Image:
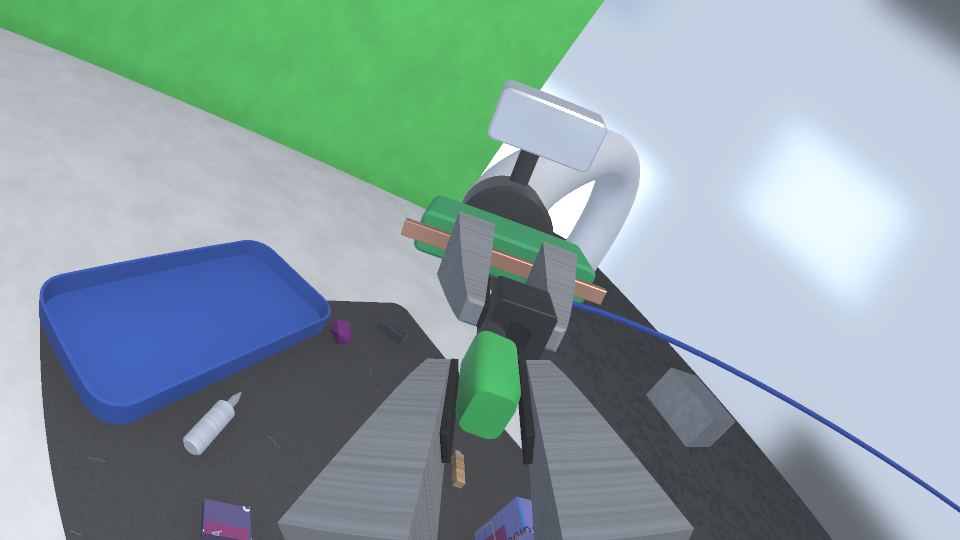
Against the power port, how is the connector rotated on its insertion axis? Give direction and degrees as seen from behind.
Clockwise 5°
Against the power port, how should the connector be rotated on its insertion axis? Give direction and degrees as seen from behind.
Anticlockwise 5°
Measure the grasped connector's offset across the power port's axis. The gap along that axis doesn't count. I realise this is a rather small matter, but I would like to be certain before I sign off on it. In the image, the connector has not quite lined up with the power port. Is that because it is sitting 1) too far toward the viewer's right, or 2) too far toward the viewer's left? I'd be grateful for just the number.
2
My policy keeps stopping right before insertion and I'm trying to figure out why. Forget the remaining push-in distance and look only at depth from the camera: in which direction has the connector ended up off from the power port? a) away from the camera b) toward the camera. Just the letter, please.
b
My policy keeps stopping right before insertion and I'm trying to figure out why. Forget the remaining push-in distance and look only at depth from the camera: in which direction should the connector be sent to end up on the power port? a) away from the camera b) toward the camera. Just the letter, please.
a
